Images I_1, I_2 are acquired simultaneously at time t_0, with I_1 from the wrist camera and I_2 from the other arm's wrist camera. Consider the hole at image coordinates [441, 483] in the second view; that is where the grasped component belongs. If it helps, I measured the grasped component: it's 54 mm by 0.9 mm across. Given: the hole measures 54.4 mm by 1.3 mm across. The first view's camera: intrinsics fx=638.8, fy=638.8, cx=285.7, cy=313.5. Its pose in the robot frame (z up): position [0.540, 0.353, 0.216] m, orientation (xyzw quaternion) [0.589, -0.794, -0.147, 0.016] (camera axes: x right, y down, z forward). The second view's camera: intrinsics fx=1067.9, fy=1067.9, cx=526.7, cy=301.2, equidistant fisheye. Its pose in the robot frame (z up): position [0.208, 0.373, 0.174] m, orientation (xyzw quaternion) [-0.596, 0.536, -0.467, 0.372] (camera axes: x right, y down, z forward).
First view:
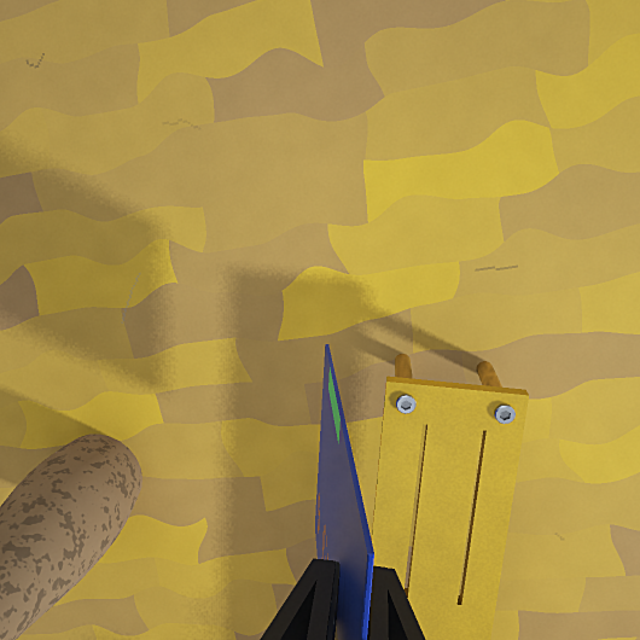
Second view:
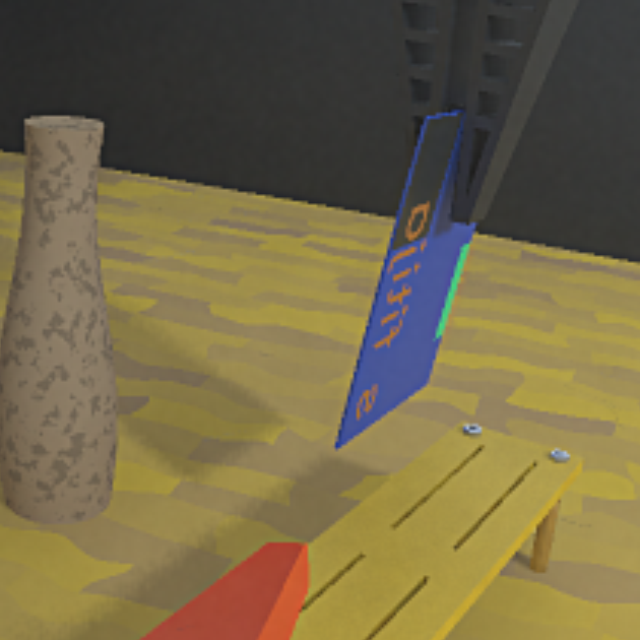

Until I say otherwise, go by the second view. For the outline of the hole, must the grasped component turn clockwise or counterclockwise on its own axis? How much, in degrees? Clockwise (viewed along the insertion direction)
1° clockwise
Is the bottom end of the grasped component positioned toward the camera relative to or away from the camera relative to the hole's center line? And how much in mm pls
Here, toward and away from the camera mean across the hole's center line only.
30 mm away
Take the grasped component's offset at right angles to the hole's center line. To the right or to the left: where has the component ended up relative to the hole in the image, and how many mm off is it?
To the left, 17 mm
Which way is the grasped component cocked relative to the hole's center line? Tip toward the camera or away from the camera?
Away
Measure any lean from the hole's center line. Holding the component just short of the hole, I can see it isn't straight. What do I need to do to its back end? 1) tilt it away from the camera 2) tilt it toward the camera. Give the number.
1
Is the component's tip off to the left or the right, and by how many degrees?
The left, 8°
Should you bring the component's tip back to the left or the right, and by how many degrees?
The right, 8°
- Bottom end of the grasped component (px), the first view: (321, 438)
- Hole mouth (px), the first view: (415, 514)
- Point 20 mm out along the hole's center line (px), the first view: (418, 558)
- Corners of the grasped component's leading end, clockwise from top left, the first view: (324, 348), (328, 348), (318, 521), (315, 521)
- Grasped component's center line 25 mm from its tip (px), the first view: (327, 488)
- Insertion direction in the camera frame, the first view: [0.15, -0.25, 0.96]
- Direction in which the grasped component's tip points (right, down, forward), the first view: [0.00, -0.27, 0.96]
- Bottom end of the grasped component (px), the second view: (384, 414)
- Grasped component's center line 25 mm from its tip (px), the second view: (407, 332)
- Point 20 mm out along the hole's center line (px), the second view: (452, 409)
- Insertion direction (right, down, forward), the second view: [-0.16, 0.95, 0.29]
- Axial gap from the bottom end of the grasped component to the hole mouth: 3 mm
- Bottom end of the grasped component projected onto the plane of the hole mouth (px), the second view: (383, 424)
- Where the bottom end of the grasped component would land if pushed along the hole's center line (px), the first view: (322, 433)
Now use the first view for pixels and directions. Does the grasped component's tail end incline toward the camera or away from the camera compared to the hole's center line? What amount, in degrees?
1° away
